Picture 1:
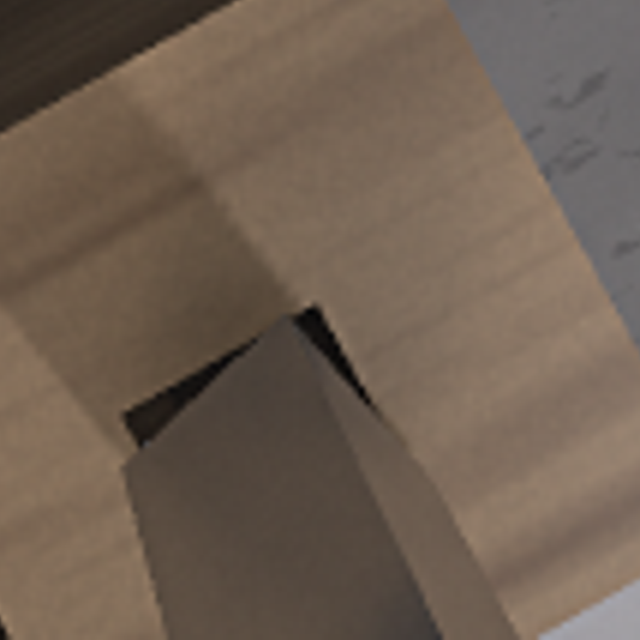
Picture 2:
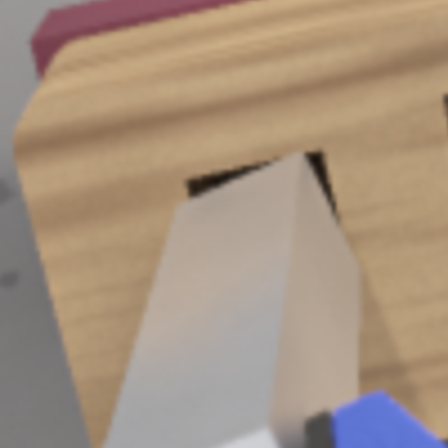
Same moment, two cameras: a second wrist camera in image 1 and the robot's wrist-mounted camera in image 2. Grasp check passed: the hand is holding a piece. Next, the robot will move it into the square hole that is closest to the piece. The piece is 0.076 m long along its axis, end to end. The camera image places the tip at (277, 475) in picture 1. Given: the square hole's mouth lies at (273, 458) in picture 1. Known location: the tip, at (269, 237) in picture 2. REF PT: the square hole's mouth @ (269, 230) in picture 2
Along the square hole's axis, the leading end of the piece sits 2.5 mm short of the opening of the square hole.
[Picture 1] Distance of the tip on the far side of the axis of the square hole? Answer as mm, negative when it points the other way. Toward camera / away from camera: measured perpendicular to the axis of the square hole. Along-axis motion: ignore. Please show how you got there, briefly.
Picture 1: tip at (277, 475), square hole at (273, 458)
Picture 2: tip at (269, 237), square hole at (269, 230)
Let g be the gap along the axis, d the offset away from picture 1's camera, and s the offset to the right in picture 1
s ≈ 0.0 mm
In picture 1 it looks 1.0 mm out along the axis: 0.44 g + 0.9 d = 1.0
In picture 2 it looks 0.8 mm out along the axis: 0.28 g - 0.96 d + 0.07 s = 0.8
Solving: g = 2.5 mm, d = -0.1 mm
Answer: -0.1
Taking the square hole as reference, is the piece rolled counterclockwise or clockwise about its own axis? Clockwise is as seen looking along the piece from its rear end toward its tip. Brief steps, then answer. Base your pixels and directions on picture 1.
Across its tip, its midline runs from (195, 553) to (359, 397)
Matched to the square hole, that would run from (180, 532) to (374, 417)
So it's rolled about 13° counterclockwise
Answer: counterclockwise
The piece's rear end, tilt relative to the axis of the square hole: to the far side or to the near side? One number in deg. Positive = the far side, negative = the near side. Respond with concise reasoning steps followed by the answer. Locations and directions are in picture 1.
If it were straight, the piece would be seen about 26° from end-on
It's seen about 25° from end-on
Its rear end leans 26 - 25 = 1° to the near side, so its tip points to the far side
Answer: -1
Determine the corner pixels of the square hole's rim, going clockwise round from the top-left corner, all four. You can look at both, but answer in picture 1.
(119, 414), (316, 302), (426, 502), (229, 614)
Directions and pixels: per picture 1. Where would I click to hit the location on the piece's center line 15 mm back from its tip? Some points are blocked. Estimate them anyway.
(319, 577)
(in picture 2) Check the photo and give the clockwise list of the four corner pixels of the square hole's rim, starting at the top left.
(185, 179), (323, 149), (352, 281), (216, 309)
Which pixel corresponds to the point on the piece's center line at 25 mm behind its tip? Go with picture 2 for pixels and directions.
(257, 316)
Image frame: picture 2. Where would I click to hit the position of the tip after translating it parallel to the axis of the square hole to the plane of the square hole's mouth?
(269, 231)
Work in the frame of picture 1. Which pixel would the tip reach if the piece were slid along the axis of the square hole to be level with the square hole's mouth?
(272, 457)
